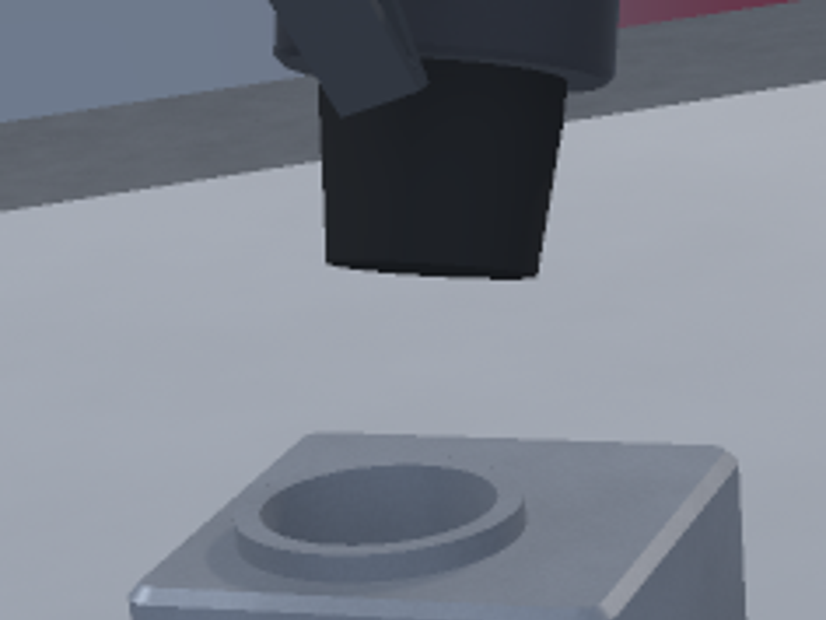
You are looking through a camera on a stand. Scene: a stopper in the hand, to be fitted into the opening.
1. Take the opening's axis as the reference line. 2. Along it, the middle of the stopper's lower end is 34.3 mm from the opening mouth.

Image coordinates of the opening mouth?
(378, 504)
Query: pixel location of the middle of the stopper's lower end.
(431, 270)
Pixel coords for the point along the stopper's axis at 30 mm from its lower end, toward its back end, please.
(445, 40)
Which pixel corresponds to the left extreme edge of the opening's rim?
(259, 514)
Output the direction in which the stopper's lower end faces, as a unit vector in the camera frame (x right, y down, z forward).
[-0.06, 0.99, 0.09]
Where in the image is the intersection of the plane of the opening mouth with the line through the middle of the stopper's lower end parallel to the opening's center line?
(452, 515)
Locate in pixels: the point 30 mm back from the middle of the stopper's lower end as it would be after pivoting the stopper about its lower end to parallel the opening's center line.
(412, 43)
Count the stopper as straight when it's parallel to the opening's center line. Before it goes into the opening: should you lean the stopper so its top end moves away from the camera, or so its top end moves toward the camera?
toward
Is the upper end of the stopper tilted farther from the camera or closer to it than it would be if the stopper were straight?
farther
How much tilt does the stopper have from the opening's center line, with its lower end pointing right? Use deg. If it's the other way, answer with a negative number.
-9
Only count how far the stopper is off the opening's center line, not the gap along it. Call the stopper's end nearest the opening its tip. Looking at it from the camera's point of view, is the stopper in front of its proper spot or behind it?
front
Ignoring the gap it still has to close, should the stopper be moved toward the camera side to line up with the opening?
No
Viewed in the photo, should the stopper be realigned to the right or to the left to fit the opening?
Left
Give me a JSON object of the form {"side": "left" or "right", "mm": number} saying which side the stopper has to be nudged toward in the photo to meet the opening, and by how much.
{"side": "left", "mm": 9.9}
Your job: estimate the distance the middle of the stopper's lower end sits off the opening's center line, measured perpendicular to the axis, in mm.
12.3 mm
